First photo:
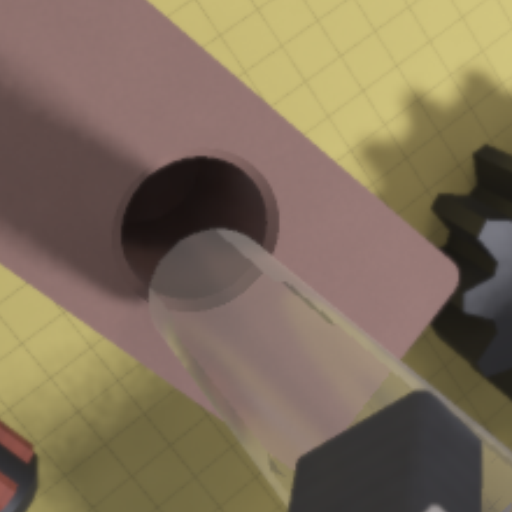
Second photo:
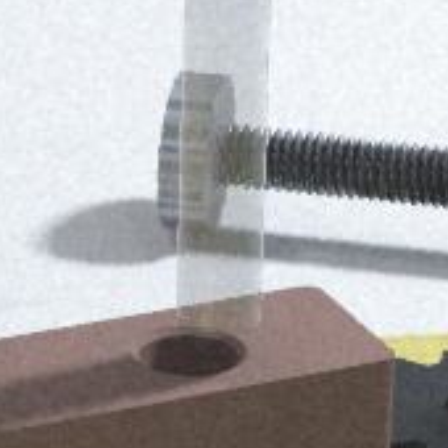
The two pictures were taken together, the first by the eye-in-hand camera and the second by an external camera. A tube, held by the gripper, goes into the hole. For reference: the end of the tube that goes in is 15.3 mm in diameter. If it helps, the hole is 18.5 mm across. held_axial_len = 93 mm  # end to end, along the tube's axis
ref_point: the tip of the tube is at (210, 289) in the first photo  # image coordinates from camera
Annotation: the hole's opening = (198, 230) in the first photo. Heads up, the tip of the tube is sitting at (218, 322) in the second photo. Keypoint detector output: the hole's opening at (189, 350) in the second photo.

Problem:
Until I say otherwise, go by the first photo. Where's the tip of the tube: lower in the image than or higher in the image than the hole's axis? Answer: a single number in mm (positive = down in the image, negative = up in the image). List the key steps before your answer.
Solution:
Tip at (210, 289), hole at (198, 230)
Gap along the axis ≈ 6.9 mm
Pushed straight in, it lands at (197, 273)
Its miss has a component of 42.8 px down in the image
Scale that way ≈ 7.74 px/mm
Offset = 42.8 / 7.74 = 5.5 mm
So: 5.5
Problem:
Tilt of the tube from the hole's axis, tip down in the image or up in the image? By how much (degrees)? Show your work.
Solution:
Tip at (210, 289)
30 mm back along its center line: (289, 372)
If it were straight, that would be at (280, 378)
The difference has a component of 4.6 px up in the image
At about 9.71 px/mm, that's 4.6 / 9.71 = 0.5 mm
Its tail end leans asin(0.5 / 30) = 1° that way, so its tip points down in the image
So: down, 1 degree
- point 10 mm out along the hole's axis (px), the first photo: (216, 251)
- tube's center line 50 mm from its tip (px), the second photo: (226, 58)
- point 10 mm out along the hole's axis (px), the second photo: (190, 300)
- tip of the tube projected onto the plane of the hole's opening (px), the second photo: (217, 356)
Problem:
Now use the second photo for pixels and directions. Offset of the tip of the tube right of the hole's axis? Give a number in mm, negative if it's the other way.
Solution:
5.1
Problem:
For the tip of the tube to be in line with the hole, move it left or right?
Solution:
left
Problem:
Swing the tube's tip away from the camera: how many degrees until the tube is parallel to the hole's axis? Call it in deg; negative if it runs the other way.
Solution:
2
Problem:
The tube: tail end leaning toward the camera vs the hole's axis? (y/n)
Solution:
no
